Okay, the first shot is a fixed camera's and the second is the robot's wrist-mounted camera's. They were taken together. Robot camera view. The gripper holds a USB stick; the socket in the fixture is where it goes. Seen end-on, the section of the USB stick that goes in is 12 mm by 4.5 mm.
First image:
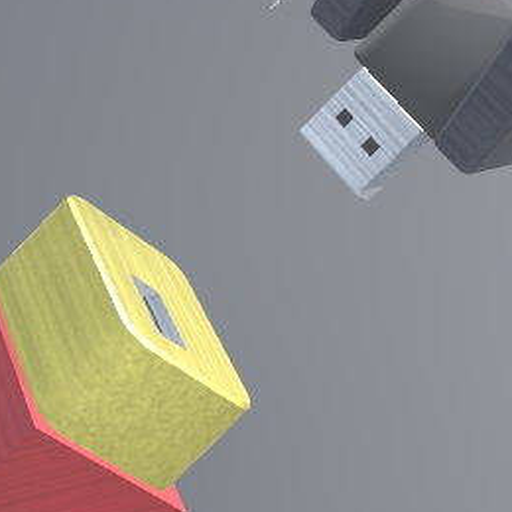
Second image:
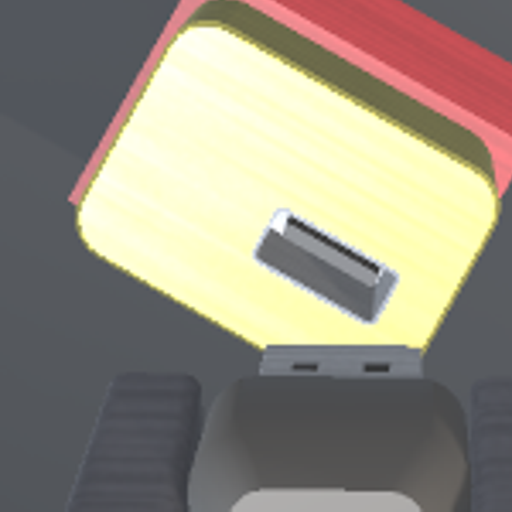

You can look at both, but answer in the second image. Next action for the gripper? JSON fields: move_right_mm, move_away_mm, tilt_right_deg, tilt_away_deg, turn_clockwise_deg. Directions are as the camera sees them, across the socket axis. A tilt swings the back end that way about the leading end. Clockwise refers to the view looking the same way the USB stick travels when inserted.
{"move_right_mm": -2.8, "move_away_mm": 0.5, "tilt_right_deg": 0, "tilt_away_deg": 1, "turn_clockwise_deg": 29}

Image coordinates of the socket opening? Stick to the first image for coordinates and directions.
(158, 311)

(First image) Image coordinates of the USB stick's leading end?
(331, 166)

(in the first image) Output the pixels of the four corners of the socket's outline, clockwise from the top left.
(132, 276), (157, 293), (185, 348), (159, 331)

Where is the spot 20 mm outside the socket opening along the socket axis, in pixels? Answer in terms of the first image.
(264, 205)

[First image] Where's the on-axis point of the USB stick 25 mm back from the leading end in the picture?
(472, 28)

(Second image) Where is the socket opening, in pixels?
(325, 266)

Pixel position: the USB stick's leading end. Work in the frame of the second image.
(343, 373)

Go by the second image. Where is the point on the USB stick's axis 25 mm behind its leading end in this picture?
(329, 500)

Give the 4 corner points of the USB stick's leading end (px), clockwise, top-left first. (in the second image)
(265, 342), (421, 344), (421, 404), (264, 402)

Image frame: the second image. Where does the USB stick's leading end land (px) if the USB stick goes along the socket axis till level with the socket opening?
(356, 265)

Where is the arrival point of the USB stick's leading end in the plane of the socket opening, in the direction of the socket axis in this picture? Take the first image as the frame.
(171, 327)
